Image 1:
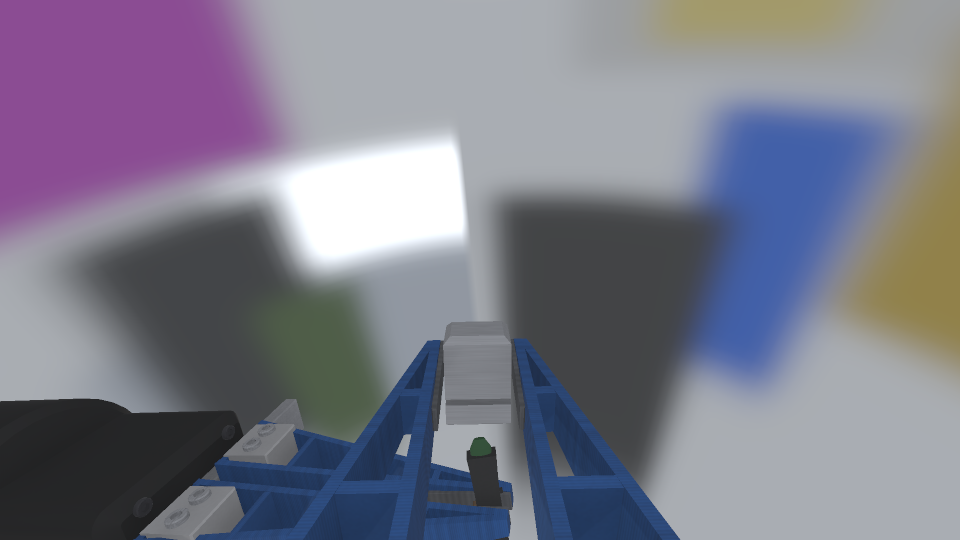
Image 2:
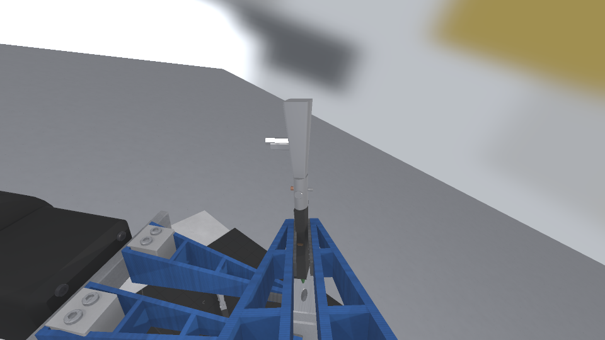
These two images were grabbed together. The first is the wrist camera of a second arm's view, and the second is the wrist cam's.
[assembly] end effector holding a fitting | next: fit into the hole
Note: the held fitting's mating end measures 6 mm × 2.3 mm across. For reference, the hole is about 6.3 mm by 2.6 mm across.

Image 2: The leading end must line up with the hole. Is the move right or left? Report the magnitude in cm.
0.01 cm left
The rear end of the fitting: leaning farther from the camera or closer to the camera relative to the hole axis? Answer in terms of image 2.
farther
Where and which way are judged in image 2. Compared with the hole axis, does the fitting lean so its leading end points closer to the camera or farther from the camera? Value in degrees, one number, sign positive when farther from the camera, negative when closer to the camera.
-7
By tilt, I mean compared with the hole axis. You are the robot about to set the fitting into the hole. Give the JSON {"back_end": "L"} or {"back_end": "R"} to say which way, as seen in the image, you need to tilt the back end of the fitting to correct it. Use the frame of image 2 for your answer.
{"back_end": "L"}
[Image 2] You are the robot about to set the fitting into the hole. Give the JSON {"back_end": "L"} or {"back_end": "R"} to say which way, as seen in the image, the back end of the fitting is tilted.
{"back_end": "R"}
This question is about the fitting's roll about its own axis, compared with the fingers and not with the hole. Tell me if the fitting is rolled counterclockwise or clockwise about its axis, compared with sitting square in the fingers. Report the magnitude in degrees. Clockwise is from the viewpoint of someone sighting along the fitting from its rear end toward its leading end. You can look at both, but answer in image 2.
12 degrees clockwise
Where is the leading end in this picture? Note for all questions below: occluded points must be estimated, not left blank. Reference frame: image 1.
[478, 438]
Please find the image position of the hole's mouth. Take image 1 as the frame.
[478, 410]
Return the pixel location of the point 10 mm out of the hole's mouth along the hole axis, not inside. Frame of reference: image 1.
[478, 442]
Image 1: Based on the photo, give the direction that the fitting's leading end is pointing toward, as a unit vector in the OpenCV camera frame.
[-0.13, -0.96, -0.25]
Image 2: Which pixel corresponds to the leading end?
[303, 280]
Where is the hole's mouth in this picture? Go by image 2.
[304, 294]
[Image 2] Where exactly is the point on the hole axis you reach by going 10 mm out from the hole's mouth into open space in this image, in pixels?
[303, 278]
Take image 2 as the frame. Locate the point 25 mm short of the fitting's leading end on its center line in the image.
[302, 230]
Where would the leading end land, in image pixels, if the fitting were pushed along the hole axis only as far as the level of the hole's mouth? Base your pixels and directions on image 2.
[304, 294]
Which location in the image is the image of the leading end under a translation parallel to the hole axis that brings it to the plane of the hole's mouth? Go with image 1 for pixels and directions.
[478, 410]
